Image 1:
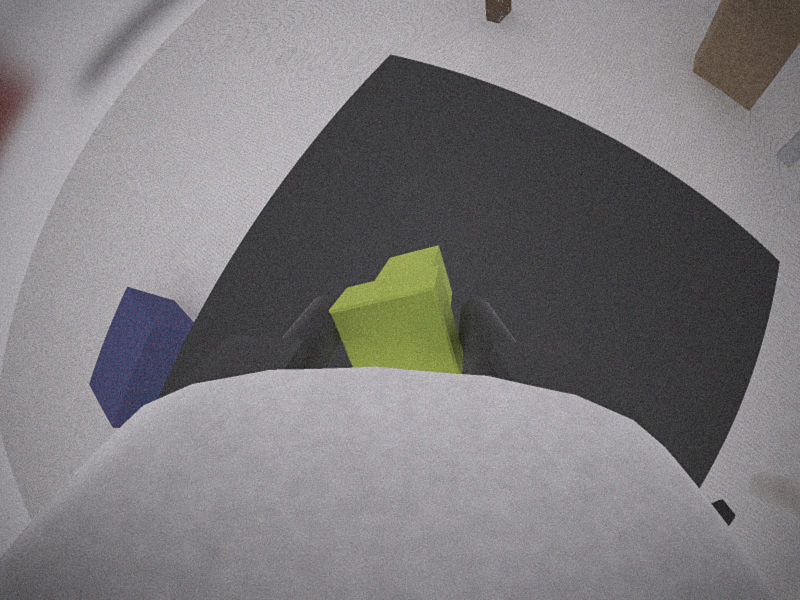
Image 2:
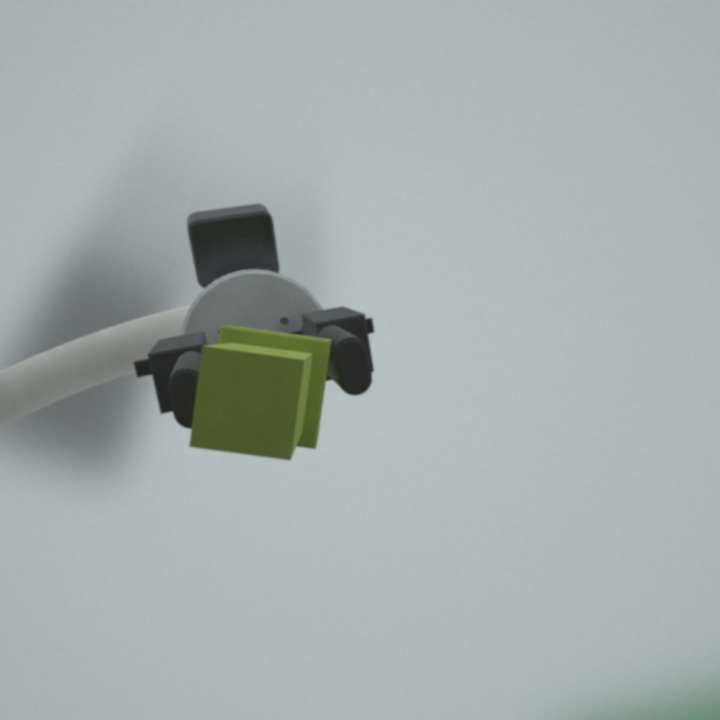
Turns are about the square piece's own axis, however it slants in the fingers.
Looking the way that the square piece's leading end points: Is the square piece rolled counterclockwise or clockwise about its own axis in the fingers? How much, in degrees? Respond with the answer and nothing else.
18° counterclockwise
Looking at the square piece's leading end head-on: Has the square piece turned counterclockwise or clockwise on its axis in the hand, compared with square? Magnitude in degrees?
18° clockwise
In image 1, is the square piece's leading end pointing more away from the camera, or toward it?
away
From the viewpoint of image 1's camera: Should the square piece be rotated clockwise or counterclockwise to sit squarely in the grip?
clockwise
